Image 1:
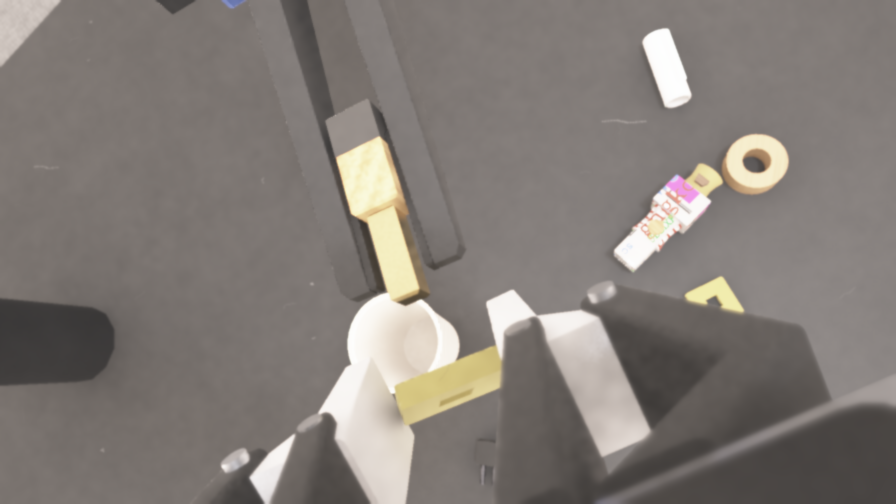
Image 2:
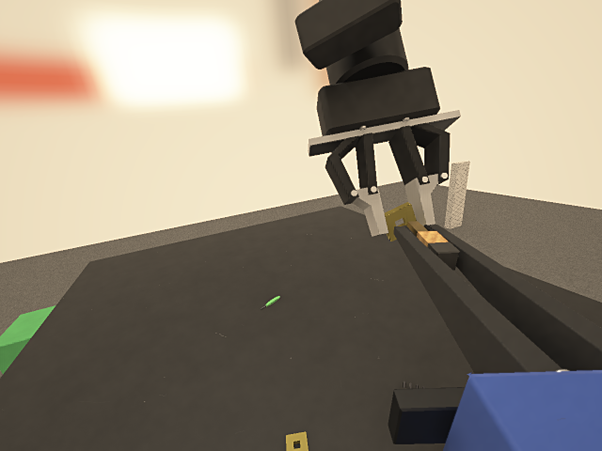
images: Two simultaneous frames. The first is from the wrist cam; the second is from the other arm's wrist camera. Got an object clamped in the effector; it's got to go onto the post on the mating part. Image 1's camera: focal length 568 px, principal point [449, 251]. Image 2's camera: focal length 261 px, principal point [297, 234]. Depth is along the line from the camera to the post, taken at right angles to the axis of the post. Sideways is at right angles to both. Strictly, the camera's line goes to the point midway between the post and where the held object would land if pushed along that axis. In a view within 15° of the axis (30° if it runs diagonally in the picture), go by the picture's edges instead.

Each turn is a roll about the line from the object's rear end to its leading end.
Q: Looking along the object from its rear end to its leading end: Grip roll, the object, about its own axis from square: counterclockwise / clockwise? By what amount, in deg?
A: 17 degrees clockwise
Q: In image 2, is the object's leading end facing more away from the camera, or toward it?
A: toward
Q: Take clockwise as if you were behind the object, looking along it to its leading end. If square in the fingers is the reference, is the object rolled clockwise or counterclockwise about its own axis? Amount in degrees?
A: 17 degrees clockwise
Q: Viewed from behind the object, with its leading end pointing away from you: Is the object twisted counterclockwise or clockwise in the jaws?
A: clockwise
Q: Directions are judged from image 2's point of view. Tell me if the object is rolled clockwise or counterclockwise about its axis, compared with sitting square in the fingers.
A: counterclockwise
